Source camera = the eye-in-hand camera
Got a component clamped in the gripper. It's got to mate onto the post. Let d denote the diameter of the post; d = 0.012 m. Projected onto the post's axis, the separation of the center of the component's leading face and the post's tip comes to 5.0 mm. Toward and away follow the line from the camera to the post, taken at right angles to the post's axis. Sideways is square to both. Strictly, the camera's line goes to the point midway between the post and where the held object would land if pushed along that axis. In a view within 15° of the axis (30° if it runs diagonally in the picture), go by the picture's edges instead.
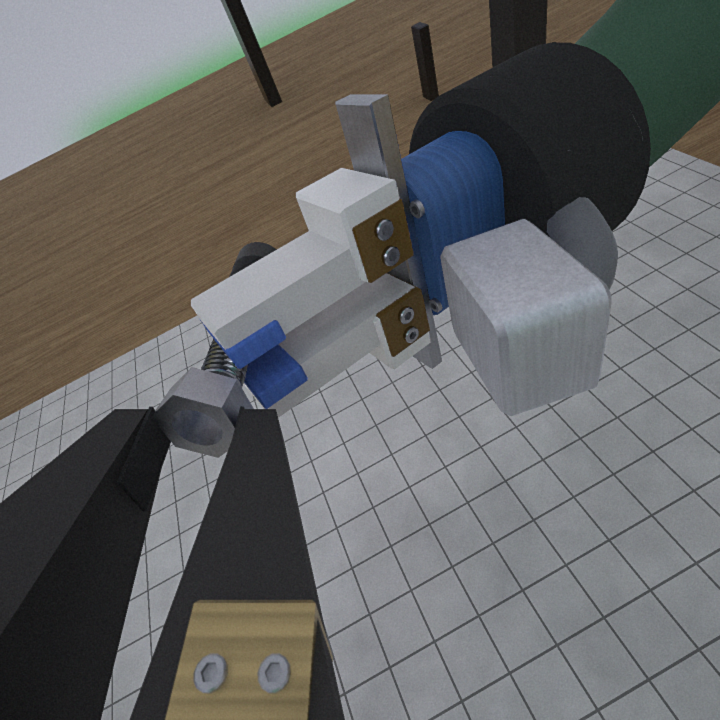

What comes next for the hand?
Tilt the component's back end 8° right, pivoting on its leading end. Then guide it straight on.
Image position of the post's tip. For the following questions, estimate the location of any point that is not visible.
[219, 385]
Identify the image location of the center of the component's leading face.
[213, 399]
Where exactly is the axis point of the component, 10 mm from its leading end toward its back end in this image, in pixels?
[197, 427]
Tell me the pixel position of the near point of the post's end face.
[224, 371]
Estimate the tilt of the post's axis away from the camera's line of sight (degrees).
49°
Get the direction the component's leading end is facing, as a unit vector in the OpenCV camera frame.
[0.11, -0.62, 0.77]
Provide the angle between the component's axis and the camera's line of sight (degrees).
50°
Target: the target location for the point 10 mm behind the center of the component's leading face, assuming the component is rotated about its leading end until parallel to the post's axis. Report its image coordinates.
[202, 430]
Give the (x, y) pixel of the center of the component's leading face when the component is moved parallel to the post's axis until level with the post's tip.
[218, 385]
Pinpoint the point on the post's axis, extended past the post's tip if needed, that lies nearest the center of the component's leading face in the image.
[214, 399]
